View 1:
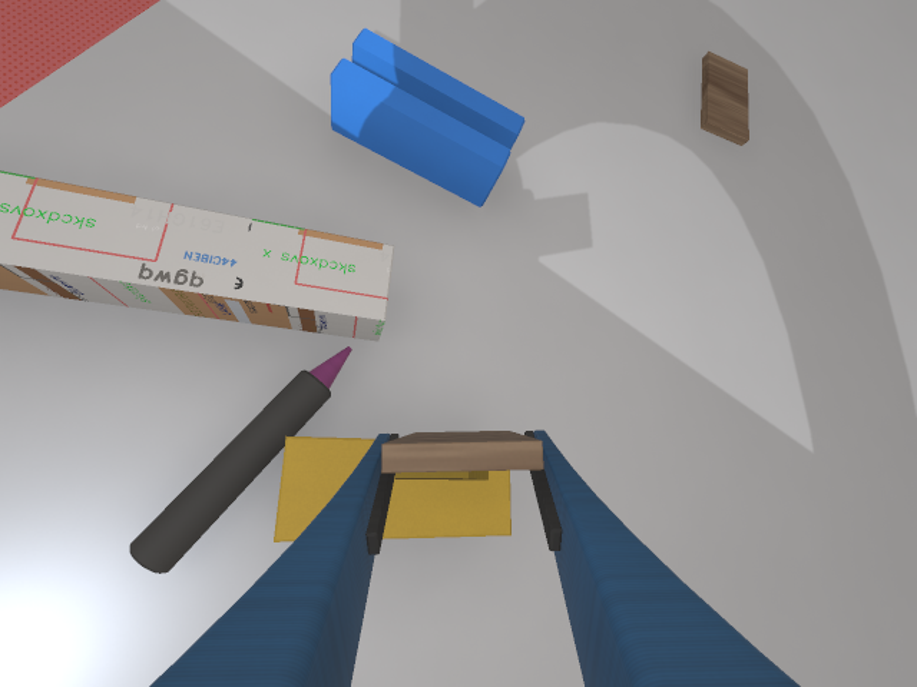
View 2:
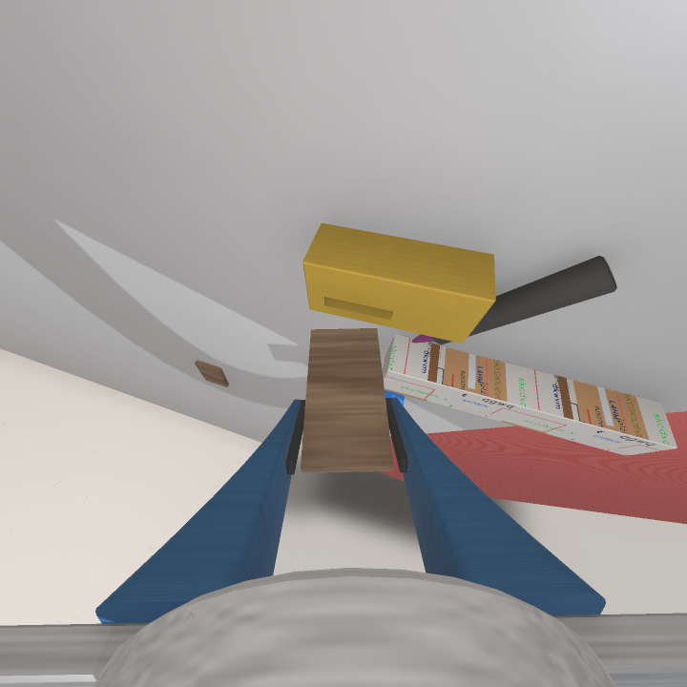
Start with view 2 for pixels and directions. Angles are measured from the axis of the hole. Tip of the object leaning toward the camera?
No
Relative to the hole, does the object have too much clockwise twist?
No.
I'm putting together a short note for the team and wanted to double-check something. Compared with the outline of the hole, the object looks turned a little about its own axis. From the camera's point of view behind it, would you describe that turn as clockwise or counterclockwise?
Counterclockwise
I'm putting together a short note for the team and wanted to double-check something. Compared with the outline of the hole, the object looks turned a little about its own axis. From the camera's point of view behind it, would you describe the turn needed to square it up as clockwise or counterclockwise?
Clockwise
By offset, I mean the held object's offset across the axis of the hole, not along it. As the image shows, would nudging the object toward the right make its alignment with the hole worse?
No
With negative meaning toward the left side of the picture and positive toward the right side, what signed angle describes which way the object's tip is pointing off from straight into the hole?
-14°
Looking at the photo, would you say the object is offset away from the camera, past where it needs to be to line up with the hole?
Yes
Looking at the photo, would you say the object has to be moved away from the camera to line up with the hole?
No
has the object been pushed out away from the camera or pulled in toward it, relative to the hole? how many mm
pushed out away from the camera, 10.4 mm
